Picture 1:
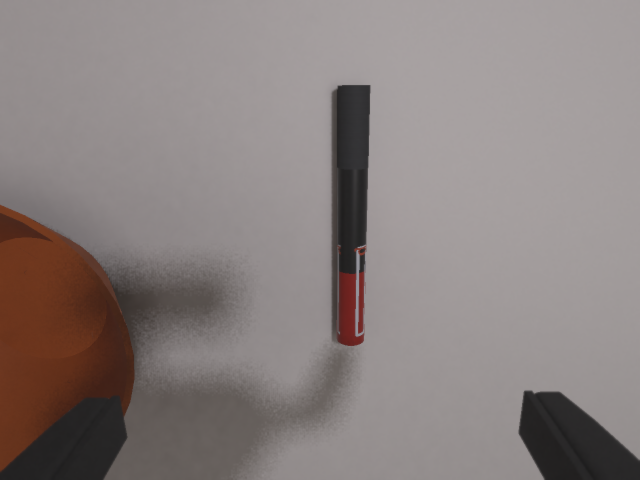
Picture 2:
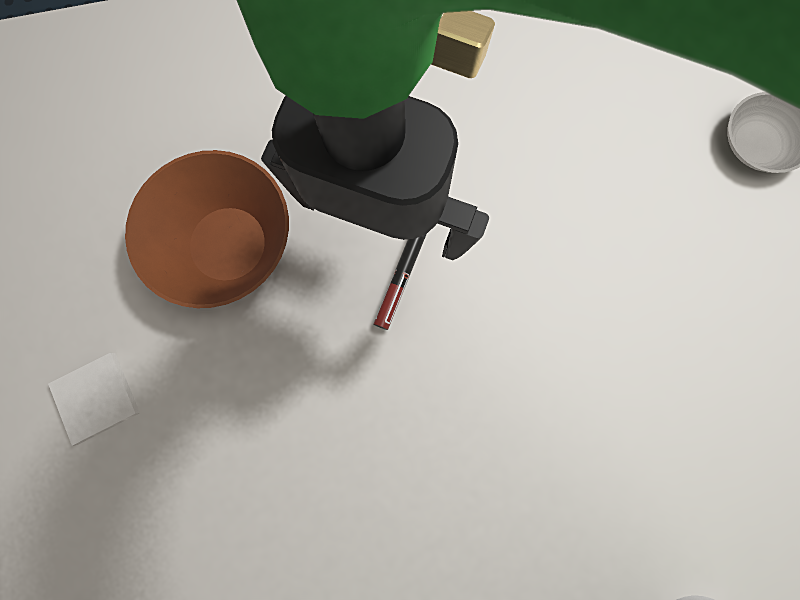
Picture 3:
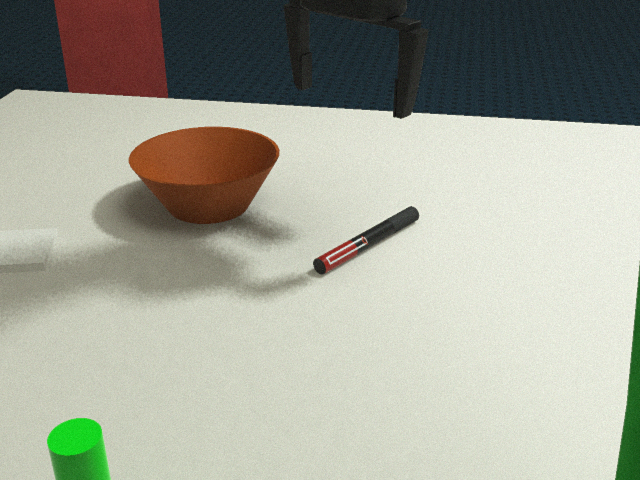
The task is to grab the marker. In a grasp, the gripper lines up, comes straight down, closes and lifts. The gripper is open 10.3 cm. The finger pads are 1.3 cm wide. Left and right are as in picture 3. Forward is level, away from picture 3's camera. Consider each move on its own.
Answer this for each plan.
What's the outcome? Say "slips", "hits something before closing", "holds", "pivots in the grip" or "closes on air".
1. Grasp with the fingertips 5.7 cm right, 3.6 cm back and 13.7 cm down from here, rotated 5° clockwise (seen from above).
hits something before closing
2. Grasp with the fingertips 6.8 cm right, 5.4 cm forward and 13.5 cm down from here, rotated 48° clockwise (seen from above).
slips
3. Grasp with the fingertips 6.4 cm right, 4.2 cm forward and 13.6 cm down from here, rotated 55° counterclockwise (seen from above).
slips
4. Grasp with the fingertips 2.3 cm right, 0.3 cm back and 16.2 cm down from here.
hits something before closing
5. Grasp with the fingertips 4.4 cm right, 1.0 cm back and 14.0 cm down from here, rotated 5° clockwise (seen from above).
holds
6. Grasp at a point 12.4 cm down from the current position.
closes on air
